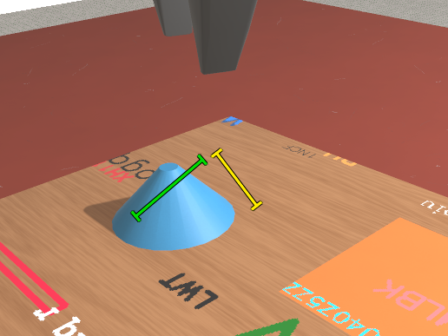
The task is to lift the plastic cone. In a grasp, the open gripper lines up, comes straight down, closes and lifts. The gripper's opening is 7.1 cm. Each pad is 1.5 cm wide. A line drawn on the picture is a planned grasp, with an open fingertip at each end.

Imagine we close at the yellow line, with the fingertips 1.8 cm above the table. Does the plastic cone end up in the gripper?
No.
